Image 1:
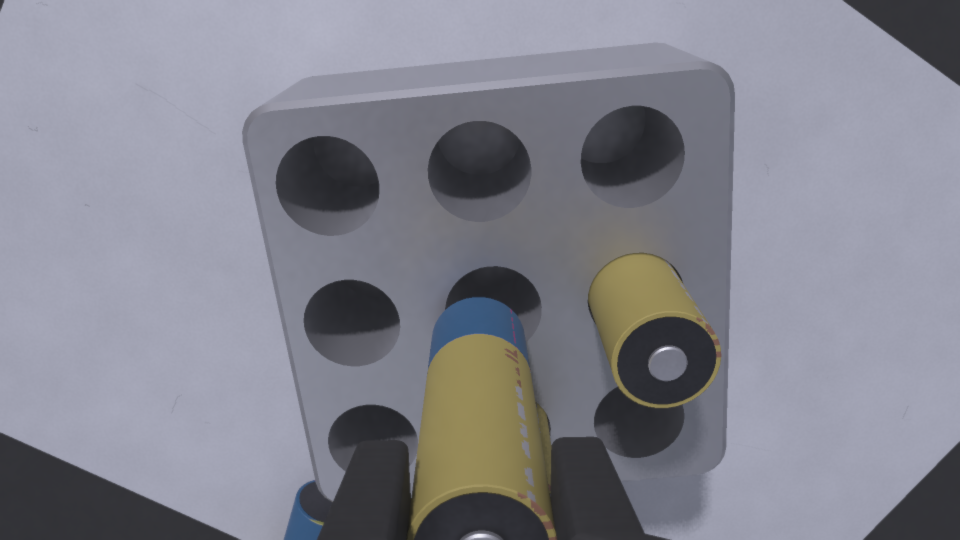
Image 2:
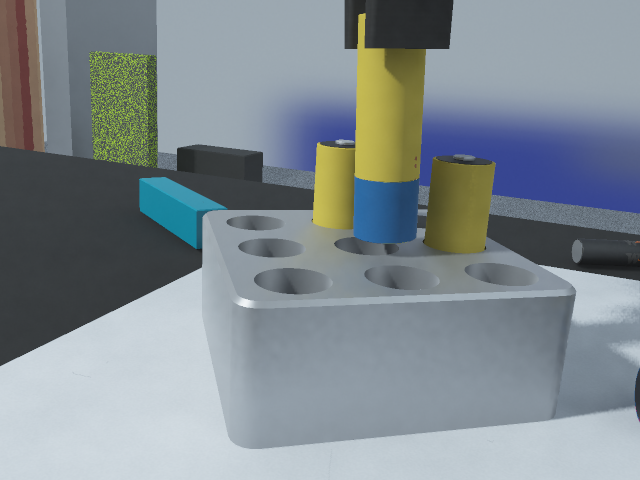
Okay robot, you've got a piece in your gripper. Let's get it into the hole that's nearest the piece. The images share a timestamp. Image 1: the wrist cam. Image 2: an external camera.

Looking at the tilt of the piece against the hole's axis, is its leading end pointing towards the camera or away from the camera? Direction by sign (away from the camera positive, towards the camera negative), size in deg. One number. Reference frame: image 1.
3
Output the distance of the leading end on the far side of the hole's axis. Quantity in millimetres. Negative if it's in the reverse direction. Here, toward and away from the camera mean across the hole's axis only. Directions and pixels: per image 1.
5.0
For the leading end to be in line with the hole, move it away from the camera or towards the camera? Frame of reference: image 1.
towards
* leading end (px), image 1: (478,340)
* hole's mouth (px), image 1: (493,311)
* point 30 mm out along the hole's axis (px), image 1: (496,377)
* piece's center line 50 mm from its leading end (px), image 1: (480,467)
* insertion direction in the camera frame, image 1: [-0.01, -0.37, 0.93]
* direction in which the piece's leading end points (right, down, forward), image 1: [-0.02, -0.32, 0.95]
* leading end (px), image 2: (384,235)
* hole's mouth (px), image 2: (366,245)
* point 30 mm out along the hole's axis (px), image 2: (373,157)
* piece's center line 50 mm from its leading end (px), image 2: (390,81)
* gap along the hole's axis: 4.5 mm
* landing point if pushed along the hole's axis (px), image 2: (383,248)
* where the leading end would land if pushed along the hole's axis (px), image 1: (478,331)
